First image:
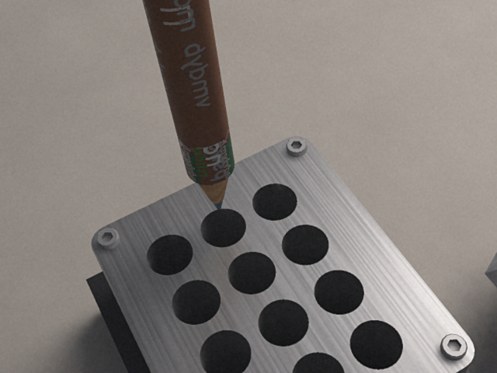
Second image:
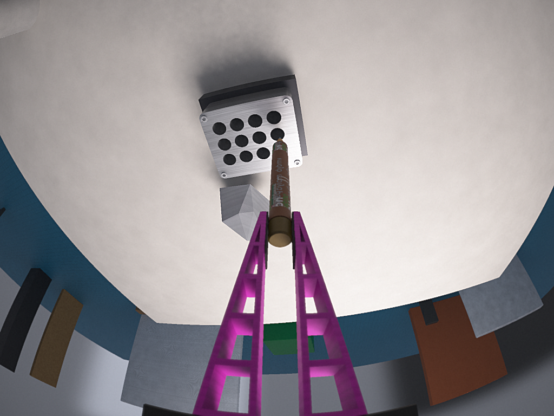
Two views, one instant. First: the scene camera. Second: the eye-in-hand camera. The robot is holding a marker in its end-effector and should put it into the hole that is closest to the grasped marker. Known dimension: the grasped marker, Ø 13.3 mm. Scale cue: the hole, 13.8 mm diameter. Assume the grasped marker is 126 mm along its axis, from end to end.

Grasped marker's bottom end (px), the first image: [219, 207]
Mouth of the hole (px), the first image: [223, 227]
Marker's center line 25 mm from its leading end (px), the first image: [208, 154]
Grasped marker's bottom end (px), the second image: [280, 137]
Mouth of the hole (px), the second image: [277, 134]
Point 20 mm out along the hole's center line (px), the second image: [277, 143]
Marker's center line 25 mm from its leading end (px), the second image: [280, 150]
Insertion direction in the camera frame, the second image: [0.00, -0.66, 0.75]
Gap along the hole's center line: 7.2 mm
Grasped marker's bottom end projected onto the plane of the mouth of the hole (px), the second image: [280, 134]
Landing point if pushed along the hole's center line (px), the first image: [221, 220]
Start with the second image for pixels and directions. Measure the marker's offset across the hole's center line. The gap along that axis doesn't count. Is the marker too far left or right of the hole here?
right
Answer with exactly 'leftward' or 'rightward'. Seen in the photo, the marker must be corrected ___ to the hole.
leftward
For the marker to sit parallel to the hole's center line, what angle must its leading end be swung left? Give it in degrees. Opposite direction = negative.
0.0
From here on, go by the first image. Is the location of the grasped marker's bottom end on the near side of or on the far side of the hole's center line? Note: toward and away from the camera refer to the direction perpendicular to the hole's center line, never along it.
Far side
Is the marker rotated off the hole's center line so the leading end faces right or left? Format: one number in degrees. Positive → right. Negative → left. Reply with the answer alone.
0.0
